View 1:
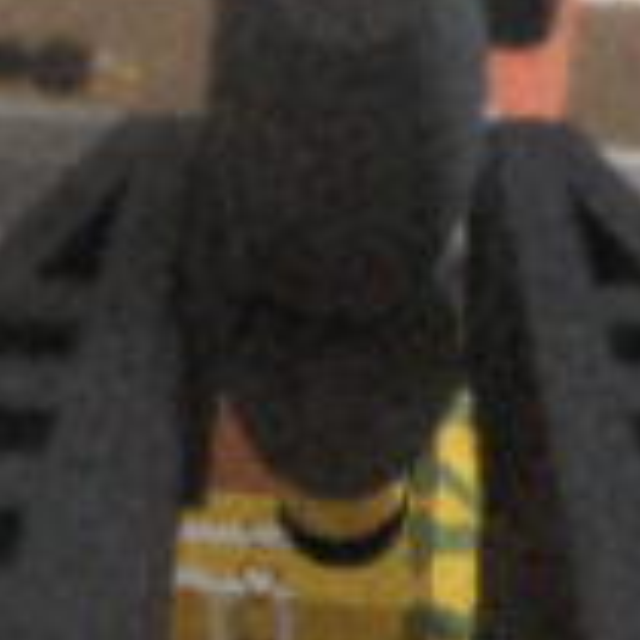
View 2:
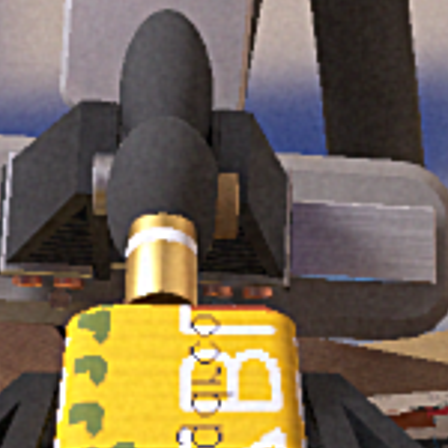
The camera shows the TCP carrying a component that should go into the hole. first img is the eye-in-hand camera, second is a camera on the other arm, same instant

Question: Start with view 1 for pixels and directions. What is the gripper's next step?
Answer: It's lined up and straight, so guide it straight in.

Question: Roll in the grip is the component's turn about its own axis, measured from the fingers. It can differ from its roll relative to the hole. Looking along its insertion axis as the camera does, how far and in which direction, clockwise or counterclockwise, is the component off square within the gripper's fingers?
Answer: It's 3.4° clockwise off square in the fingers.
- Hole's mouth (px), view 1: [345, 467]
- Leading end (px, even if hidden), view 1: [343, 438]
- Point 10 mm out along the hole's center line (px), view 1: [346, 398]
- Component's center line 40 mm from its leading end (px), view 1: [348, 64]
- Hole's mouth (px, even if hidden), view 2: [158, 361]
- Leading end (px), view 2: [160, 324]
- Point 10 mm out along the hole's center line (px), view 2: [160, 282]
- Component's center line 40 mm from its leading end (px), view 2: [166, 76]
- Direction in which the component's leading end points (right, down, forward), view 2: [0.01, 0.73, -0.68]
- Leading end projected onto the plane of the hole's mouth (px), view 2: [159, 361]
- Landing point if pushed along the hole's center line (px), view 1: [343, 467]
